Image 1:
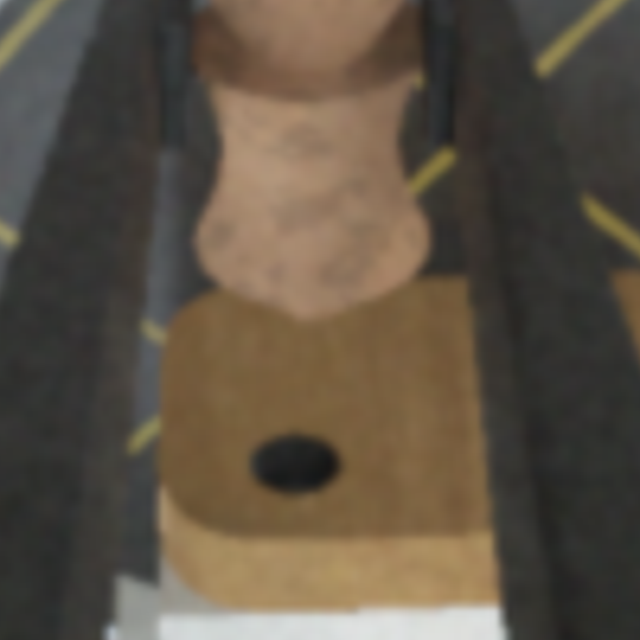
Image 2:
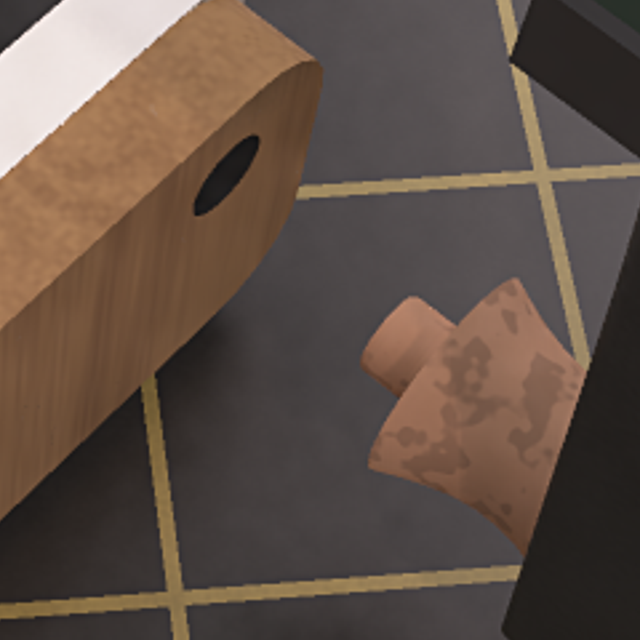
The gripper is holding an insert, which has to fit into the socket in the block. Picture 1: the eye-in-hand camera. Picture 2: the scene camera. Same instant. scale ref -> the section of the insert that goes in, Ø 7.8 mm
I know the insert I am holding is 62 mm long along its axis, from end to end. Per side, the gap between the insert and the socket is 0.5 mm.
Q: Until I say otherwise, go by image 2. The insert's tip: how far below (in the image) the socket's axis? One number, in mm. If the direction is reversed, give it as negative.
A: 1.9
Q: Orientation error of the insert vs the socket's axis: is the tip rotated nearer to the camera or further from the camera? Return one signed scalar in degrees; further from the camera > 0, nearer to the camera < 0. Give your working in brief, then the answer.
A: If it were straight, the insert would be seen about 79° from end-on
It's seen about 79° from end-on
Its rear end leans 79 - 79 = 0°
So: 0
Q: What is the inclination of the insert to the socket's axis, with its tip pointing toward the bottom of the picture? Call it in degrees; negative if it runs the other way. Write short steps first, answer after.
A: Tip at (387, 331)
10 mm back along its center line: (479, 401)
If it were straight, that would be at (478, 403)
The difference has a component of 2.5 px toward the top of the picture
At about 11.84 px/mm, that's 2.5 / 11.84 = 0.2 mm
Its rear end leans asin(0.2 / 10) = 1° that way, so its tip points toward the bottom of the picture
So: 1
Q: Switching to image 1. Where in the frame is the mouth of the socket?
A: (295, 463)
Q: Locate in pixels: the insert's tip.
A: (313, 292)
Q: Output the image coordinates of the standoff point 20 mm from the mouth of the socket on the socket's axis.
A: (294, 298)
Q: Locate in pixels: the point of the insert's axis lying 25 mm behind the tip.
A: (308, 52)
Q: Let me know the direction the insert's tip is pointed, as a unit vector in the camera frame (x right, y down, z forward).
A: [0.02, 0.87, 0.49]
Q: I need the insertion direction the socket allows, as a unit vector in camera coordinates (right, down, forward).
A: [0.00, 0.88, 0.48]
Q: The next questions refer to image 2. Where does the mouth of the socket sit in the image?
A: (226, 175)
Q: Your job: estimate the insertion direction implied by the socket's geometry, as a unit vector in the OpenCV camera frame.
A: [-0.72, -0.61, 0.31]
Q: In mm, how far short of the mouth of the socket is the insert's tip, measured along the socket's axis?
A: 20.0 mm
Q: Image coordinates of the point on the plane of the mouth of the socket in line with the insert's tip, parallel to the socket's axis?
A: (212, 192)
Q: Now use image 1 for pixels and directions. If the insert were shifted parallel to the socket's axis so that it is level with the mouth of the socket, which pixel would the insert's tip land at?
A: (313, 457)
